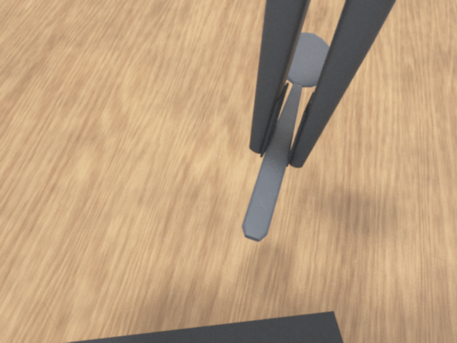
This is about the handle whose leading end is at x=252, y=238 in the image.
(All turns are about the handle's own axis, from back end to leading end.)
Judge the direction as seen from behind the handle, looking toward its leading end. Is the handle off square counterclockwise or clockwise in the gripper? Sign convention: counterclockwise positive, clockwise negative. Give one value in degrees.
+3.2
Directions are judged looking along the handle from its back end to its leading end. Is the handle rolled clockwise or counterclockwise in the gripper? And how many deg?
counterclockwise, 3.2°
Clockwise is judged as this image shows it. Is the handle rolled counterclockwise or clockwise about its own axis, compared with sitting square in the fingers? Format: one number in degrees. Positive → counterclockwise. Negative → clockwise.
-3.2
